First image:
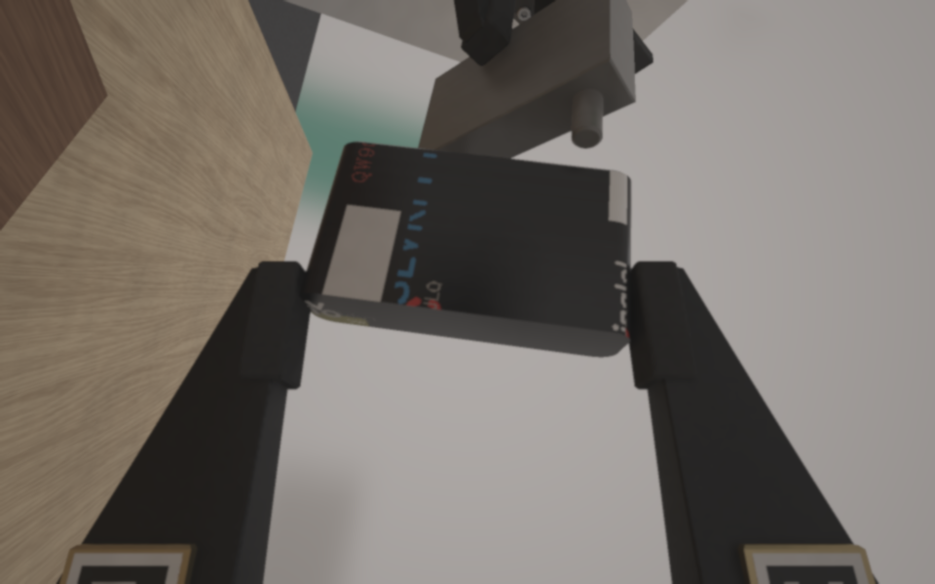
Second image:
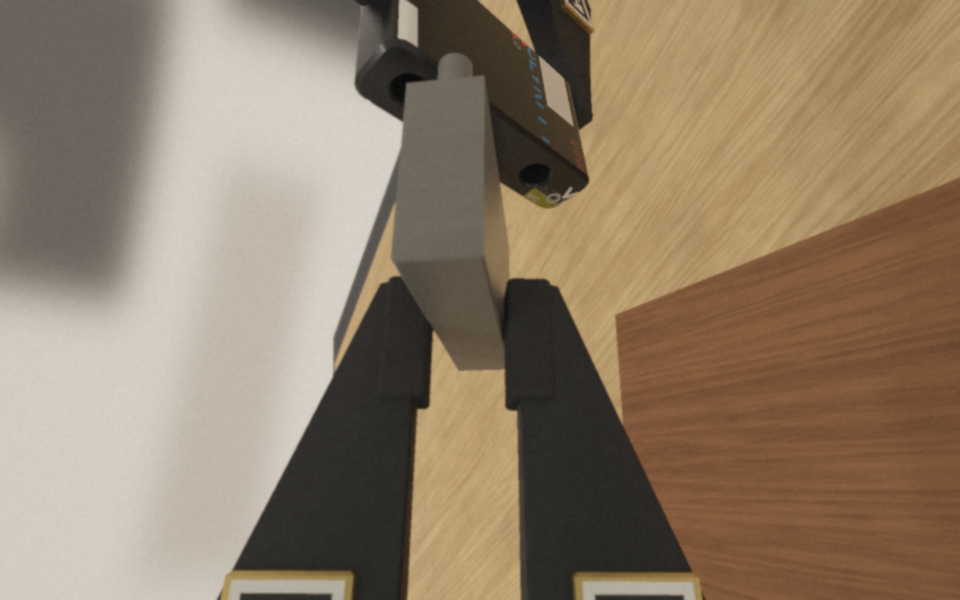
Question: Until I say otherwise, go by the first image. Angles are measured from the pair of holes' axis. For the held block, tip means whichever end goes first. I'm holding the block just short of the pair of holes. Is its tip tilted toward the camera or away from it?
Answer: Toward the camera.

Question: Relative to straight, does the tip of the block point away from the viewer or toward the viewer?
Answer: toward

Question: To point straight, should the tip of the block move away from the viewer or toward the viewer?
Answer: away

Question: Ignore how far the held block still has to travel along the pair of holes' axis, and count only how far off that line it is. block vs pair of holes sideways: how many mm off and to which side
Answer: 3 mm, right
